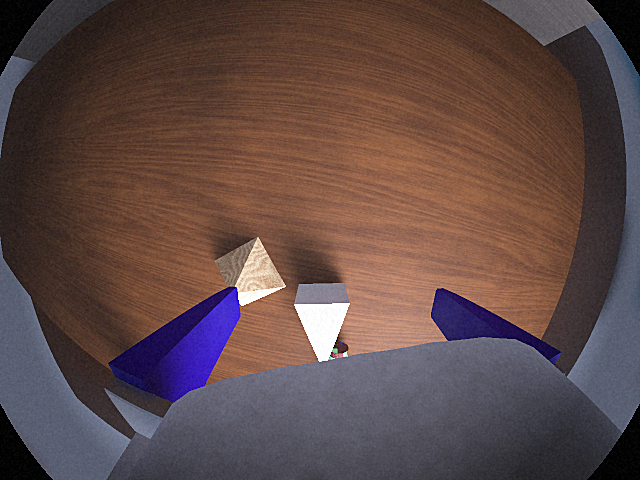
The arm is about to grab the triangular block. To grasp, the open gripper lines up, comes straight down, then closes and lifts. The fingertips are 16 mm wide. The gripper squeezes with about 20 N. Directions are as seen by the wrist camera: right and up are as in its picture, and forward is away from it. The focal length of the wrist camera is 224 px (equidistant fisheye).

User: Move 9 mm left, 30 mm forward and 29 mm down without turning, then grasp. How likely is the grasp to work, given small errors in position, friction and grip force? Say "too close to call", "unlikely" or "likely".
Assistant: unlikely

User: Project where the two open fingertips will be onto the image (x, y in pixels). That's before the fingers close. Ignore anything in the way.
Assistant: (245, 330) and (395, 333)

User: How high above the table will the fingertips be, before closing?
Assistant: 42 mm

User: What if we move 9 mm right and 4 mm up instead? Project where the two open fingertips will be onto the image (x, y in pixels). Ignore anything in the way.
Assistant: (256, 293) and (448, 292)

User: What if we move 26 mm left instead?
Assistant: (194, 297) and (386, 306)

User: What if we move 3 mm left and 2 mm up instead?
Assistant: (233, 297) and (429, 299)

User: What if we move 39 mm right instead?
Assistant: (320, 304) and (488, 295)

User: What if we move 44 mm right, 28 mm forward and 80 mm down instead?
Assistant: (326, 397) and (450, 382)

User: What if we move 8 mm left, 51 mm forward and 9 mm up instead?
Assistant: (253, 269) and (390, 272)

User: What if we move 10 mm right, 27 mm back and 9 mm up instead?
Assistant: (236, 297) and (482, 293)
